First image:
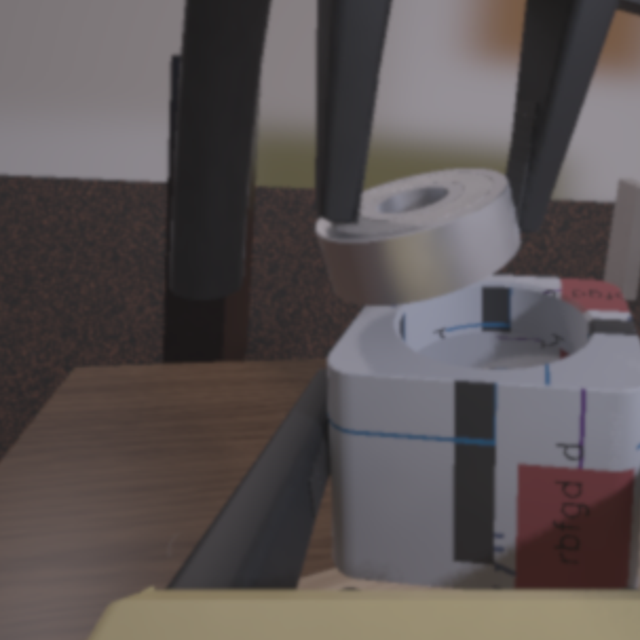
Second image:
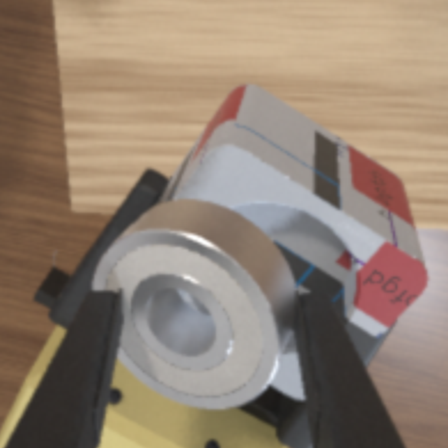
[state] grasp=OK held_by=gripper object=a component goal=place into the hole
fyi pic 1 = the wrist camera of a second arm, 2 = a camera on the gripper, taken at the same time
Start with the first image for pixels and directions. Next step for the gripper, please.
Swing the component's tail end 13 deg to the right and 4 deg away from the viewer, pivoting on its leading end. Move the component 15.9 mm to the right and 2.0 mm toward the viewer. Then slide it straight in.
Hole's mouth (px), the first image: [494, 317]
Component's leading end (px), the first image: [427, 256]
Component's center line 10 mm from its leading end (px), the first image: [417, 217]
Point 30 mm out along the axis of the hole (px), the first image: [496, 193]
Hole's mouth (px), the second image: [268, 281]
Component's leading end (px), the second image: [206, 284]
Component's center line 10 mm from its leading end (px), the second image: [188, 310]
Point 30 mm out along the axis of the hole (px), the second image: [257, 369]
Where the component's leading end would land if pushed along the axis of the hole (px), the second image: [215, 249]
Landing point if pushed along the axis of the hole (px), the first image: [427, 314]
